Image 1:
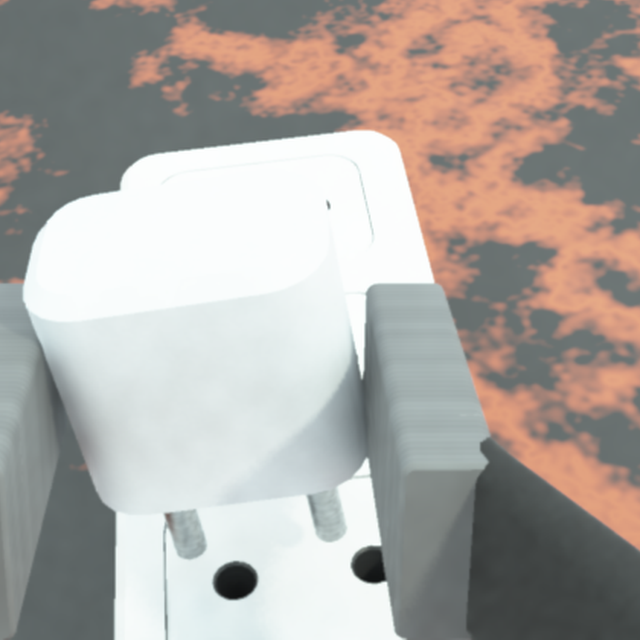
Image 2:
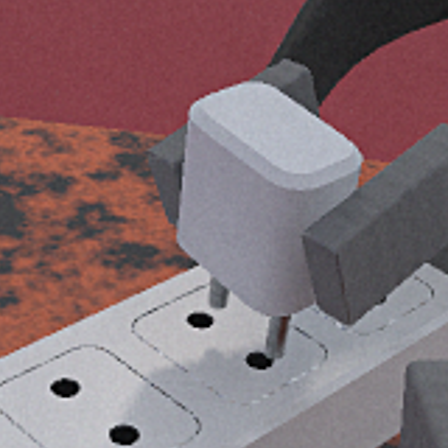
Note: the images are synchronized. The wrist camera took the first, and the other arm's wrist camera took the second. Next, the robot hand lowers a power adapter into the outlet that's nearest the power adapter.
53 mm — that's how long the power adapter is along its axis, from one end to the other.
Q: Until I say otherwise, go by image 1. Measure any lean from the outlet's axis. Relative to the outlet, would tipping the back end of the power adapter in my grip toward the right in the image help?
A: Yes
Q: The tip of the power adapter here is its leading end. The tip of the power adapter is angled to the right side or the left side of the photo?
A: It is angled to the right side.
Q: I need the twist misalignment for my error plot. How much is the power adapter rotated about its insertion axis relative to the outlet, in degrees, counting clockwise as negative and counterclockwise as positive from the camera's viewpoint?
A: -4°
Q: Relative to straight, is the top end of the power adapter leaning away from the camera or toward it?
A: It leans 4 degrees away from the camera.
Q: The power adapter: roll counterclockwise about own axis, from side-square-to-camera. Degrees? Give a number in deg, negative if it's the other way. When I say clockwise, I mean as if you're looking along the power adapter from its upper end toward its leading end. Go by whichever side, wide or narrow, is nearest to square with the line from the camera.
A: -13
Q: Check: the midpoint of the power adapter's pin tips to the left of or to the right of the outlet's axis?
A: Left
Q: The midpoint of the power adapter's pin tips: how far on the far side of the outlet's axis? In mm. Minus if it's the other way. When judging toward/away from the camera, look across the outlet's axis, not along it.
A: 1.1
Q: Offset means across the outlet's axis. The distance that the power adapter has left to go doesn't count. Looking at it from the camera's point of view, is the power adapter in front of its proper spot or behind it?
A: behind
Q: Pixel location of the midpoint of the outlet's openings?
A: [304, 572]
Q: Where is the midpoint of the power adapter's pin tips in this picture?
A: [261, 540]
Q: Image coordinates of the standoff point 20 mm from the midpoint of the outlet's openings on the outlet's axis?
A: [293, 477]
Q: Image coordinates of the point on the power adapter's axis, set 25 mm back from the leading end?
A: [223, 407]
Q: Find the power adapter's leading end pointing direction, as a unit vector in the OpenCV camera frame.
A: [0.19, 0.80, 0.56]
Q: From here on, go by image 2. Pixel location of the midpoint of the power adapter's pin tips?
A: [245, 328]
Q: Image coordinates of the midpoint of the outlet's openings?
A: [229, 340]
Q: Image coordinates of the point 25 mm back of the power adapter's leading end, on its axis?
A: [258, 239]
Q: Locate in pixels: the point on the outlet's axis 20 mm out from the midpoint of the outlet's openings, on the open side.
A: [236, 265]
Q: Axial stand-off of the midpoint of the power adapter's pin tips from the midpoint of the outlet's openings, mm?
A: 6.7 mm
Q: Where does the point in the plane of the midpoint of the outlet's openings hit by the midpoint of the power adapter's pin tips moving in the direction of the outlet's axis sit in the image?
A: [242, 352]
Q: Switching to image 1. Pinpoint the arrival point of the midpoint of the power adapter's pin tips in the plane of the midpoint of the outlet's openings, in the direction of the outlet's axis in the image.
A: [265, 570]
